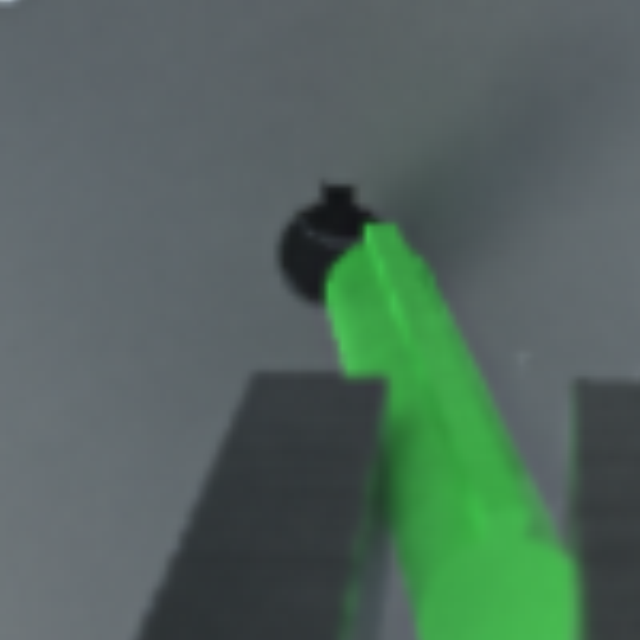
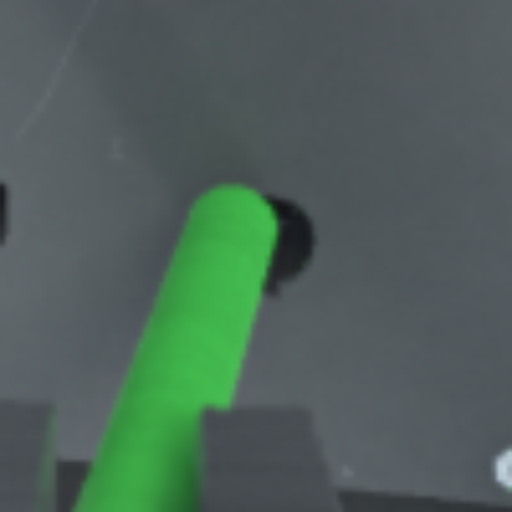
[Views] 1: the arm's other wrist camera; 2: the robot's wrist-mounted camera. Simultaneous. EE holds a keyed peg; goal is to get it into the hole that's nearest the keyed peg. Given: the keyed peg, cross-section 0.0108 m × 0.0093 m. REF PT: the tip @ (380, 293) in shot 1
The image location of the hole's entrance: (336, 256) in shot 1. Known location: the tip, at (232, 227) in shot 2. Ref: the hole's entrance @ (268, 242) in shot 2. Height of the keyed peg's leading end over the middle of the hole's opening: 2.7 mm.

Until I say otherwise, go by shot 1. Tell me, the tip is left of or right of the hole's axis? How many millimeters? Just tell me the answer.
Right, 4 mm

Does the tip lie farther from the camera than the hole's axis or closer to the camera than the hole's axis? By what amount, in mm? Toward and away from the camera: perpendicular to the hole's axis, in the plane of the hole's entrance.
Farther, 2 mm

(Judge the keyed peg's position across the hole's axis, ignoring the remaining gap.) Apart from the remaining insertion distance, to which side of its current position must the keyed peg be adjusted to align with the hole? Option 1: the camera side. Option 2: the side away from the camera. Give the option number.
1
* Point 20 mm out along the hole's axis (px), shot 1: (327, 331)
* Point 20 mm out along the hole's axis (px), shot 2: (267, 311)
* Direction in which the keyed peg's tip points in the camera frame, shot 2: [0.20, -0.41, 0.89]
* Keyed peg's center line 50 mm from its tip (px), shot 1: (448, 474)
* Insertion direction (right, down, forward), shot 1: [-0.01, -0.27, 0.96]

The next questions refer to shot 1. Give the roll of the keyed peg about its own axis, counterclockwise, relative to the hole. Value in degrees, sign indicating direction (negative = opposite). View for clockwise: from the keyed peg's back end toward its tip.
4

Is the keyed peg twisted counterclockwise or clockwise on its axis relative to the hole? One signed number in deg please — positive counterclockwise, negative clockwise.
4

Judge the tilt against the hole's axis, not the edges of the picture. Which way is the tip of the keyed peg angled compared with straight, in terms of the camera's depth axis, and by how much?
Away from the camera, 5°

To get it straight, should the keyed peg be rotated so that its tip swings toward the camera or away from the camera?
Toward the camera

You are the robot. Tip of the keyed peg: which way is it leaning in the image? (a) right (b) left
b

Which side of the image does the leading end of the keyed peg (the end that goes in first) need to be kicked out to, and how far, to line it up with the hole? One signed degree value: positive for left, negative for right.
-6°
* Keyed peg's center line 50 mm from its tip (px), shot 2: (150, 473)
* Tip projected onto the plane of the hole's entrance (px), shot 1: (380, 283)
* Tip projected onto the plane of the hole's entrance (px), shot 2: (233, 218)

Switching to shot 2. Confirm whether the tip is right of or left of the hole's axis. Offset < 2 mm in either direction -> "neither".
Left
